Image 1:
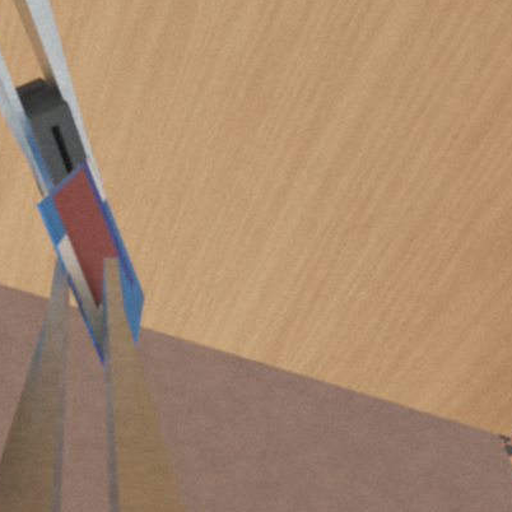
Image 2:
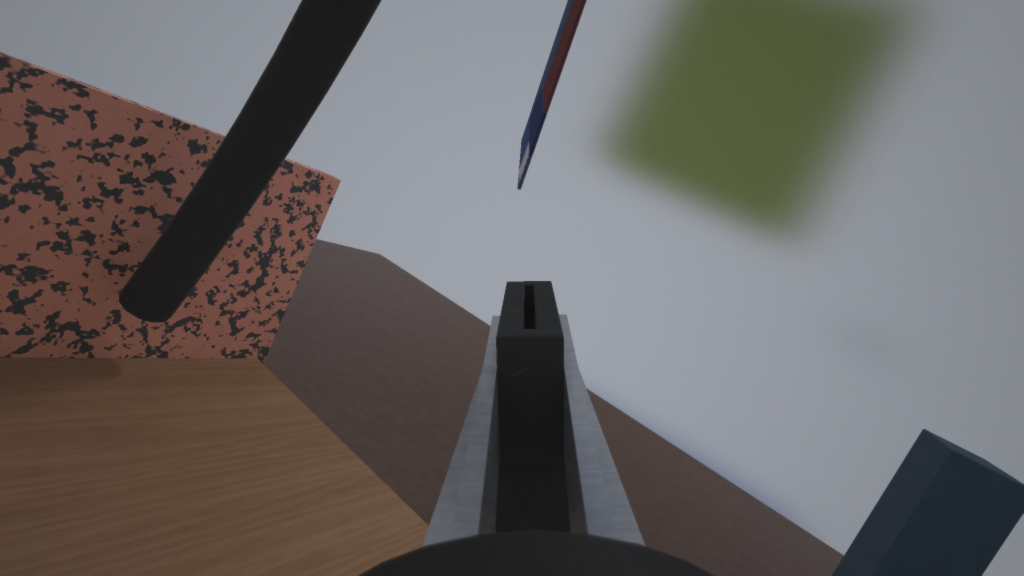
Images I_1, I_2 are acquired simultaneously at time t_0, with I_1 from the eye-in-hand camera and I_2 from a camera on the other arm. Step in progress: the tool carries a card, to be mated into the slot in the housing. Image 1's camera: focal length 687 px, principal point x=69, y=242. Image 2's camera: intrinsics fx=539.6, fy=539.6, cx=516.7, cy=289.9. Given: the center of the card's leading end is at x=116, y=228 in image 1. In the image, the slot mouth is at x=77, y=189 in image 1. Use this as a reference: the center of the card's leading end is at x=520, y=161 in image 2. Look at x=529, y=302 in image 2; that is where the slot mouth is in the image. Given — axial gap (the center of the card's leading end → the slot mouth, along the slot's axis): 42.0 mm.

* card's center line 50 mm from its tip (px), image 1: x=99, y=267
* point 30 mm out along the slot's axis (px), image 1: x=99, y=213
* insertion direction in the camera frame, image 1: [-0.26, -0.36, 0.90]
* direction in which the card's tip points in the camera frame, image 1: [0.16, -0.24, 0.96]
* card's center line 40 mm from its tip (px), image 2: x=570, y=16
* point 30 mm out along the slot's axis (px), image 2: x=527, y=203
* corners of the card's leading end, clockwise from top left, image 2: x=521, y=141, x=523, y=142, x=520, y=188, x=517, y=187
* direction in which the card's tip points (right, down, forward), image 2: [-0.32, 0.83, 0.45]
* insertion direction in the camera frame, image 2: [0.02, 0.98, 0.21]
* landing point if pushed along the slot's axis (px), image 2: x=523, y=301
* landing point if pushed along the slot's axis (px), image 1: x=83, y=192
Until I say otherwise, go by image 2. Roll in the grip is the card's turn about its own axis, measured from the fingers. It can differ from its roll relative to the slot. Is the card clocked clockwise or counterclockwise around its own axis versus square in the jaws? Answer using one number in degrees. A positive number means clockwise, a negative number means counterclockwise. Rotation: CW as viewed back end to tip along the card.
-22
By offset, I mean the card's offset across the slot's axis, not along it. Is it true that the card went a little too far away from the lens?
Yes
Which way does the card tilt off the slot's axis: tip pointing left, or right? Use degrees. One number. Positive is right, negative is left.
-20
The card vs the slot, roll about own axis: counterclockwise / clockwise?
counterclockwise
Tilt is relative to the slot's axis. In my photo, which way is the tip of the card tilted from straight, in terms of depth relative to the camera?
Away from the camera
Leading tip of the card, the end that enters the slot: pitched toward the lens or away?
Away
